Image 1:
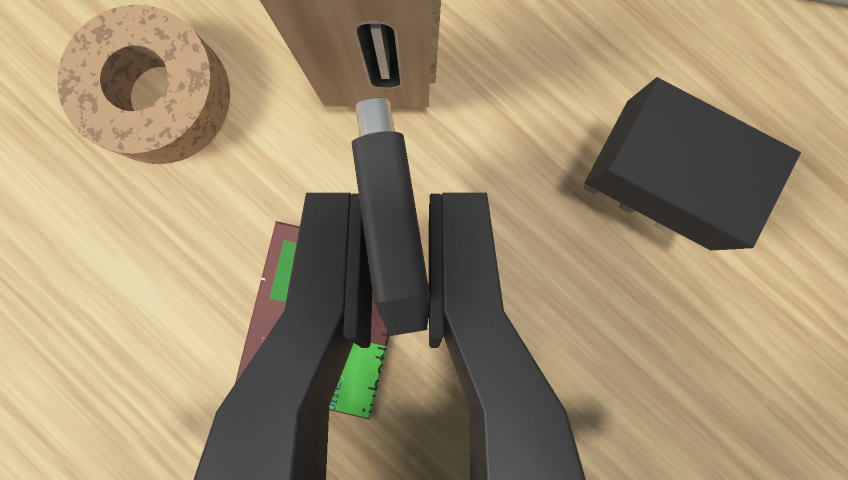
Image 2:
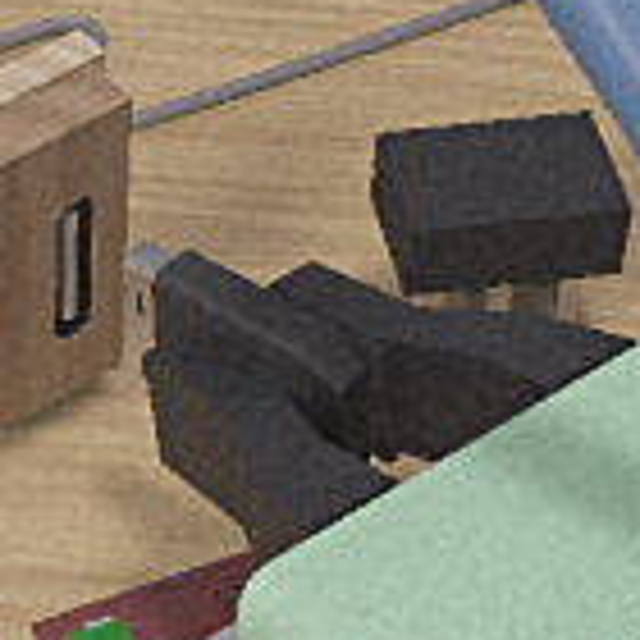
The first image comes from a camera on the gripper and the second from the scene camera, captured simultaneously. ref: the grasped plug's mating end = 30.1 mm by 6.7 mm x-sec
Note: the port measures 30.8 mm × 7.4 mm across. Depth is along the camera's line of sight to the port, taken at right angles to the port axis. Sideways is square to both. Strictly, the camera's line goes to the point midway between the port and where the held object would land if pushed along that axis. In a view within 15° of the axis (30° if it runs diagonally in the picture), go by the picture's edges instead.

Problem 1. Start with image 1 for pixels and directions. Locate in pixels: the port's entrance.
(381, 60)
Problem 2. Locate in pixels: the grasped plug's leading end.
(379, 130)
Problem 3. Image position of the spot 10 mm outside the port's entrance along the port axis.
(380, 103)
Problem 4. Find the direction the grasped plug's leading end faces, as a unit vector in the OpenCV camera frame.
[-0.16, -0.97, 0.17]
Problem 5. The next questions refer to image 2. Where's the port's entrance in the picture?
(73, 269)
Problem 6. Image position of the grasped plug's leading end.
(140, 316)
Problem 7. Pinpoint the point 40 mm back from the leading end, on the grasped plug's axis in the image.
(337, 423)
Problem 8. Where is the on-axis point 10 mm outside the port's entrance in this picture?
(112, 303)
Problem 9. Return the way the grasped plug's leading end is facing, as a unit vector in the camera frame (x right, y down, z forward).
[-0.66, -0.40, 0.64]
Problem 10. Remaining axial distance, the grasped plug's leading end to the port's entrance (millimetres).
17 mm
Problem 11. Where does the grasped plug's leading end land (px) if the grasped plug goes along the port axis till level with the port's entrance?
(74, 257)
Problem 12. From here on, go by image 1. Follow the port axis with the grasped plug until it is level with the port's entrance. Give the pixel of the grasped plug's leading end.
(379, 54)
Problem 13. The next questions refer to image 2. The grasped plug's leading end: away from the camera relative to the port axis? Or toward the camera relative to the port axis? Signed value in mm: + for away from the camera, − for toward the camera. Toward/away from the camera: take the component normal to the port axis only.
-2
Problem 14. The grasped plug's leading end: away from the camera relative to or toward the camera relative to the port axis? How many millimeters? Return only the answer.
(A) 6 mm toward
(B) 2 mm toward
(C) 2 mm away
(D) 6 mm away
B
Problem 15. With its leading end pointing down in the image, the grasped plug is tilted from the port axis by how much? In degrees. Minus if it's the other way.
11
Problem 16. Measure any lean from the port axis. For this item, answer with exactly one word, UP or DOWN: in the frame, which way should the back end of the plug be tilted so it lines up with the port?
DOWN
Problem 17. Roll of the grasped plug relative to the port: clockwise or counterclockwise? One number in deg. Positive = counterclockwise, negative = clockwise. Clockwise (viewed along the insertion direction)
0
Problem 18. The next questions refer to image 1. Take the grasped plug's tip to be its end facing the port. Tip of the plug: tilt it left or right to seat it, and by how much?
Right by 9°
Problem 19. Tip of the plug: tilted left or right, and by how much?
Left by 9°
